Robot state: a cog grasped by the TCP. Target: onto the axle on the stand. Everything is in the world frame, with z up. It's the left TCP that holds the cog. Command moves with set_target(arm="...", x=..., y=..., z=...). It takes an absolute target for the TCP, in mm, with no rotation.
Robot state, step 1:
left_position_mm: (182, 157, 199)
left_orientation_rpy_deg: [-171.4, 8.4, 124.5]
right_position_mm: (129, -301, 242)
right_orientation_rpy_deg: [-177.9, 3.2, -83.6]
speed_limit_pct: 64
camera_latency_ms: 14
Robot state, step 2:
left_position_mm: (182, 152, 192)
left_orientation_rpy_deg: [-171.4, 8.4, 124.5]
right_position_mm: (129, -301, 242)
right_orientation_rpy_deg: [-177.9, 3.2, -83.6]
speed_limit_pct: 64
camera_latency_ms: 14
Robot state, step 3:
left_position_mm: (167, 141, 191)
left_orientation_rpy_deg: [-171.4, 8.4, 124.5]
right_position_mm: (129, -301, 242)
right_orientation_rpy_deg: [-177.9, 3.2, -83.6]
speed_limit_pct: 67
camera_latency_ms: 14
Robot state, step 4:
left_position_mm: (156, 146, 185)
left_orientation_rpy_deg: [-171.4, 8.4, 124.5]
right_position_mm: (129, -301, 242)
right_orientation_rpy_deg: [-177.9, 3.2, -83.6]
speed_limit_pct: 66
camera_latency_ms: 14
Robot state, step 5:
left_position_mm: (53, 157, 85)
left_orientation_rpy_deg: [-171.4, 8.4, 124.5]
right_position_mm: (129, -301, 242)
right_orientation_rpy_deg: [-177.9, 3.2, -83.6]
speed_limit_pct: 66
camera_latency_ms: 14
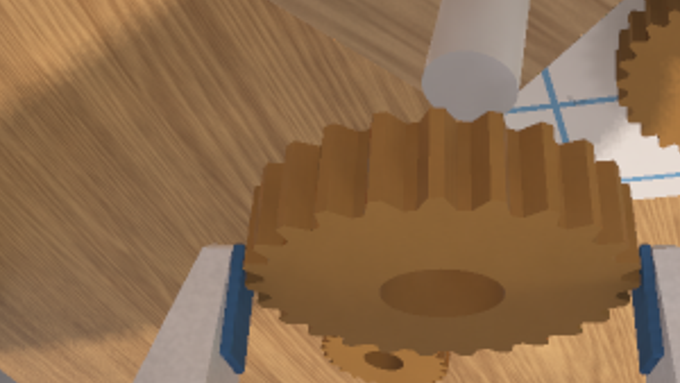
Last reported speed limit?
66%
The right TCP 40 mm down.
set_target(arm="right", x=129, y=-301, z=202)
